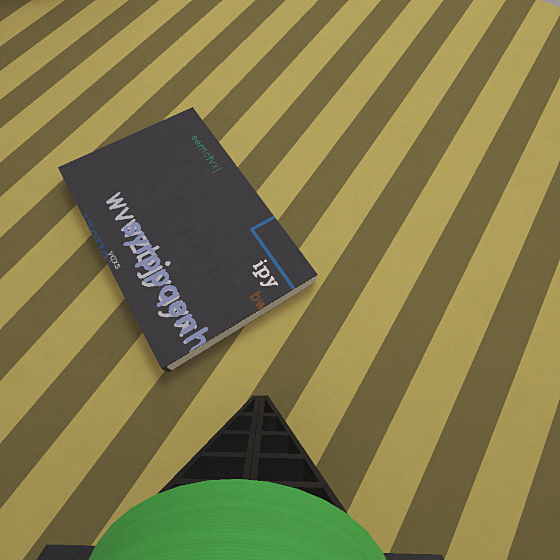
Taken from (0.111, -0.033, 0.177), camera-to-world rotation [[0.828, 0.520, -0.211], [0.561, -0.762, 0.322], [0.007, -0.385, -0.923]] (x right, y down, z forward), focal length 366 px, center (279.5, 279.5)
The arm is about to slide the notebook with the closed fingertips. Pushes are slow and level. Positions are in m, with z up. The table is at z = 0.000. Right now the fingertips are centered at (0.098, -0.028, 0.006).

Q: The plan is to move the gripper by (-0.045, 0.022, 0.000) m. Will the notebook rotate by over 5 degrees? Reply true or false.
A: false
